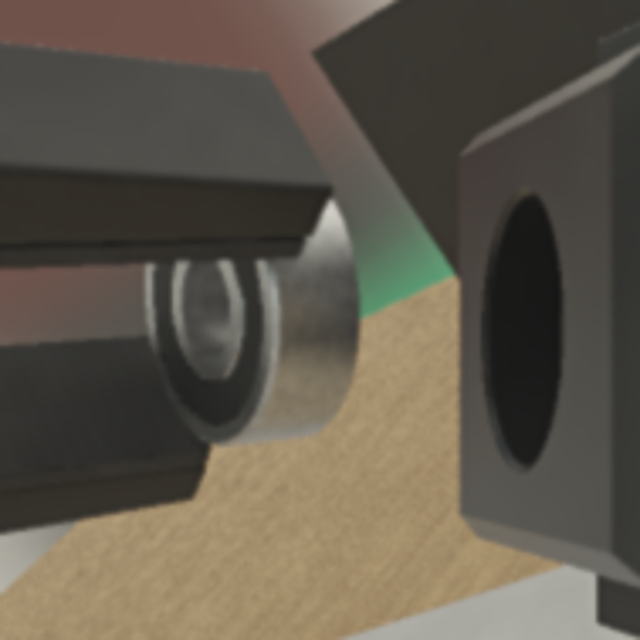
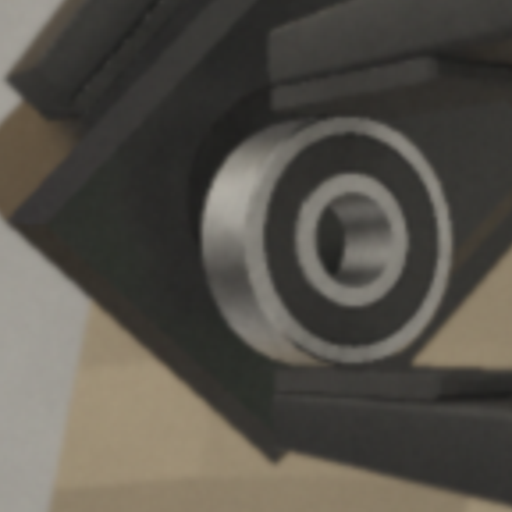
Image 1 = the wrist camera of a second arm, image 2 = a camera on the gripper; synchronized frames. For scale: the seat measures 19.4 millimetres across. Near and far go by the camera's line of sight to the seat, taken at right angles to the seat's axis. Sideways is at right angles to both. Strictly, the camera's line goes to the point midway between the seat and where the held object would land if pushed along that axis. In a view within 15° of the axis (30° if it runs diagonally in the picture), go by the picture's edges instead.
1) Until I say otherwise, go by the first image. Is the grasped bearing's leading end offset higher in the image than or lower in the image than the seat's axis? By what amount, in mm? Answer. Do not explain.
higher, 1.7 mm
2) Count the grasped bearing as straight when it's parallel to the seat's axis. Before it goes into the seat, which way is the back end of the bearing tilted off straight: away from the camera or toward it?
The back end is tilted 20.1° toward the camera.
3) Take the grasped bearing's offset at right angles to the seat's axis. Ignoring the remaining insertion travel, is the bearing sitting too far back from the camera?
Yes.
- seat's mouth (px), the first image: [519, 331]
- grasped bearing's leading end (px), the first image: [288, 302]
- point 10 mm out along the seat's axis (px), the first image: [380, 328]
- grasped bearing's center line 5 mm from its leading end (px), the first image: [222, 306]
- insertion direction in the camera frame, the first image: [0.93, 0.00, 0.37]
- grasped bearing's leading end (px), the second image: [307, 242]
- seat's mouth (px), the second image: [301, 196]
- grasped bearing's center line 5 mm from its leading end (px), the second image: [344, 240]
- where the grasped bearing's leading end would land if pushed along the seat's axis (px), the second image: [257, 213]
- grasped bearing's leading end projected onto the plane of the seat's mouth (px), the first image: [504, 307]
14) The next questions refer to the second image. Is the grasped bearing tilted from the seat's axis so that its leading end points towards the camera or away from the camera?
towards
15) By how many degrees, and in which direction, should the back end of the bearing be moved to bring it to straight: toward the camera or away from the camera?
10.9°, toward the camera
